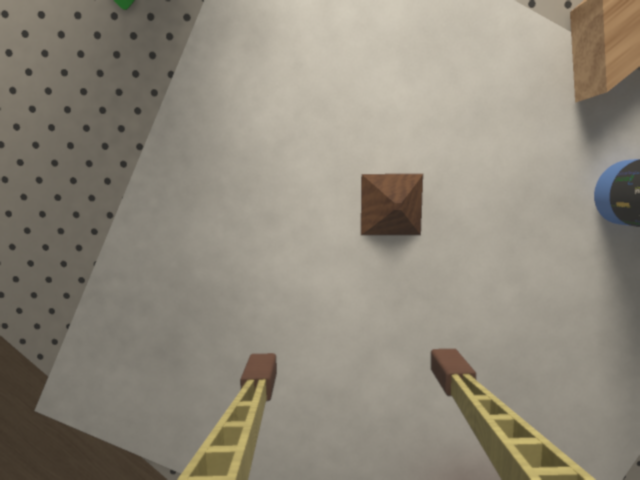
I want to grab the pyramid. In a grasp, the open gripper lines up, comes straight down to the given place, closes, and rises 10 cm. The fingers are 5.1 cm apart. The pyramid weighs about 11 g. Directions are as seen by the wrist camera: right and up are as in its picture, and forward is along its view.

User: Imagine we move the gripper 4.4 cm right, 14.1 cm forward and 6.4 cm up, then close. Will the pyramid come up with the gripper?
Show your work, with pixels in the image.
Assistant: Open fingertips: (360, 208) and (431, 206)
Their height above the table: 1.4 cm
Way in: clear.
The fingers overlap it by 0.9 cm from their tips.
They meet a corner or a slope.
That's too steep for friction to hold.
Answer: No

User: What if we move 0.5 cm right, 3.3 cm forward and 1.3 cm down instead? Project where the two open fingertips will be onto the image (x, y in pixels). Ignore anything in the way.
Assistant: (298, 368) and (418, 365)

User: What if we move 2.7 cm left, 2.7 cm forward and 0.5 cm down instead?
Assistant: (219, 352) and (344, 349)

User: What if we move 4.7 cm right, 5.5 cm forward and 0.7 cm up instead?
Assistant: (387, 310) and (492, 307)

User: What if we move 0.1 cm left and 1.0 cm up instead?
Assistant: (273, 333) and (426, 329)

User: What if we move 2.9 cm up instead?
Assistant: (276, 277) and (430, 272)

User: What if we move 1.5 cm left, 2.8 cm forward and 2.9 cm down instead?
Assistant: (247, 410) and (371, 407)

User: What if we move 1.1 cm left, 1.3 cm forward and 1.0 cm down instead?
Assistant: (250, 378) and (388, 374)

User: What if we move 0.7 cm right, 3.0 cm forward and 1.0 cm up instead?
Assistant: (301, 313) and (424, 310)
